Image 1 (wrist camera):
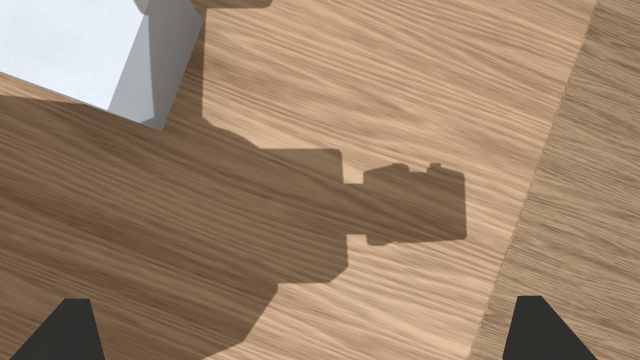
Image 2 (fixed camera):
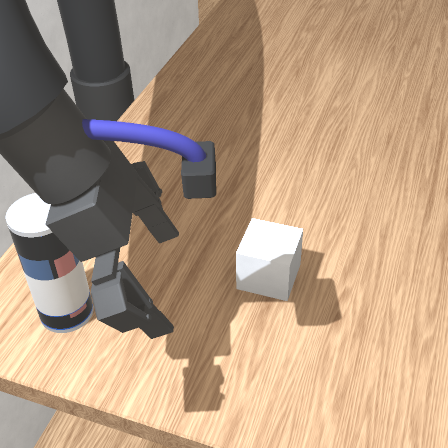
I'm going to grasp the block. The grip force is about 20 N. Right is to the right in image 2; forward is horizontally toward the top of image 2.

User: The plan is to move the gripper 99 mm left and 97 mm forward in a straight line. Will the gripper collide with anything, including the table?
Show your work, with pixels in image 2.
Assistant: Path of the gripper's tip: (166, 281) to (71, 209)
Height above the table: 87 mm to 87 mm
After 95 mm, a finger hits the can at (39, 232).
Answer: Yes
